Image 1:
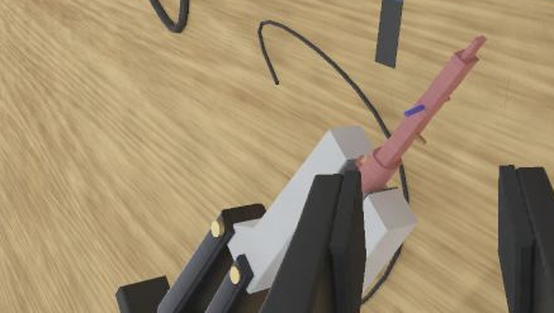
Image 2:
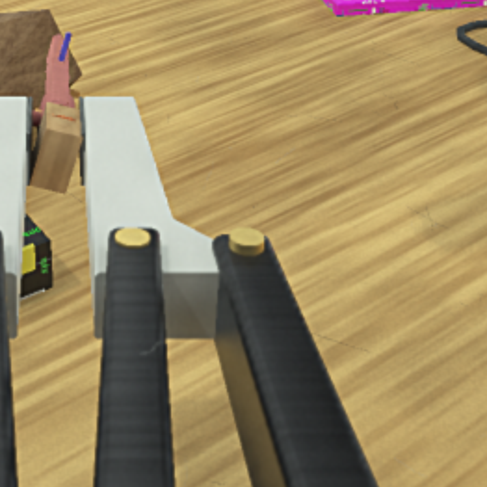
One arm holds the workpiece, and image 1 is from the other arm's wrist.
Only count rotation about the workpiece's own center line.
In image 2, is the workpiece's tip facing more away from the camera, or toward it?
Away
